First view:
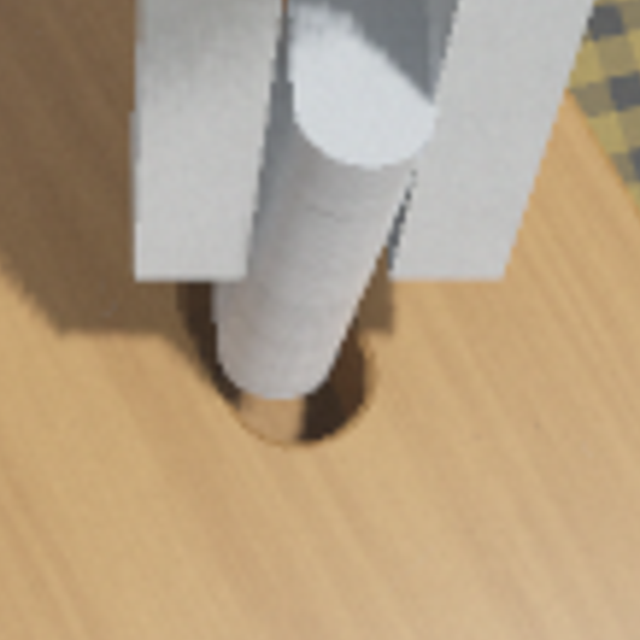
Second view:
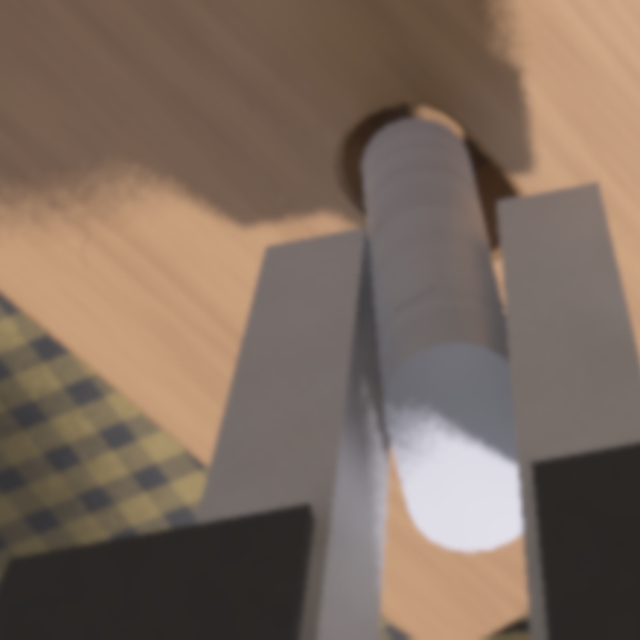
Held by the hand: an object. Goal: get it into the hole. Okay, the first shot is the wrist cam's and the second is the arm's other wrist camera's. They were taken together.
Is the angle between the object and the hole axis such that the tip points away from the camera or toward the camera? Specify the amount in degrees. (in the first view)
toward, 8°

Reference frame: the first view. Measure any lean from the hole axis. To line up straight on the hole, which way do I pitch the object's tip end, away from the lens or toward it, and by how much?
Away from the lens, 8°

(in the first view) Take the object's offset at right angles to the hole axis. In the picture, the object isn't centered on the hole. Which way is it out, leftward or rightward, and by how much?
Leftward, 0.9 mm

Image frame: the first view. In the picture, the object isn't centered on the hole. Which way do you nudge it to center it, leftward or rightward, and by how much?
Rightward, 0.9 mm

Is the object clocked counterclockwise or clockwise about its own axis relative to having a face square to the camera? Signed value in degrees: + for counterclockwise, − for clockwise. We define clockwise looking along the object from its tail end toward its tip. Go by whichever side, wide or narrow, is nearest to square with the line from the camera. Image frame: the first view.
20

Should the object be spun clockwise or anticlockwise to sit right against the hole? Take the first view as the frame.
anticlockwise

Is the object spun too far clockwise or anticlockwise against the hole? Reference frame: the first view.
clockwise

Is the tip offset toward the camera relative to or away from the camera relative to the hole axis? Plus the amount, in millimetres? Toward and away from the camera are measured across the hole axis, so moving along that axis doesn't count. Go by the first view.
away, 1.1 mm

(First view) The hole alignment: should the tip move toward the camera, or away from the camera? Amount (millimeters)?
toward, 1.1 mm

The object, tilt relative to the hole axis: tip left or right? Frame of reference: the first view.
left

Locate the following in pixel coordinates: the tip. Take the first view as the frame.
(273, 304)

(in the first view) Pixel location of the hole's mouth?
(276, 333)

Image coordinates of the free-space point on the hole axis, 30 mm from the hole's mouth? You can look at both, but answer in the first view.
(312, 201)

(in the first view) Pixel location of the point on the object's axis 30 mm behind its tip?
(339, 120)

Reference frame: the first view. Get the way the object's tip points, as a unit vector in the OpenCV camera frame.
[-0.08, 0.34, 0.94]

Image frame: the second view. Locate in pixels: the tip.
(424, 202)

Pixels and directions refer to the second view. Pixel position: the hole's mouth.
(432, 190)

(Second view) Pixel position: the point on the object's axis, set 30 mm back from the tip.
(454, 381)

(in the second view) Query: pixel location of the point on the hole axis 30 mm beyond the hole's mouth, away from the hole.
(443, 403)

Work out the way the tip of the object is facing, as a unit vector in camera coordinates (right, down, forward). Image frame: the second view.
[-0.09, -0.31, 0.95]

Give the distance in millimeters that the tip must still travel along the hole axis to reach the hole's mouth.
3.8 mm

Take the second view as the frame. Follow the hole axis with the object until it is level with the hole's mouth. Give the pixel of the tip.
(423, 180)

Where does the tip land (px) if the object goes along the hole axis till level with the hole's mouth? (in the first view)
(269, 319)
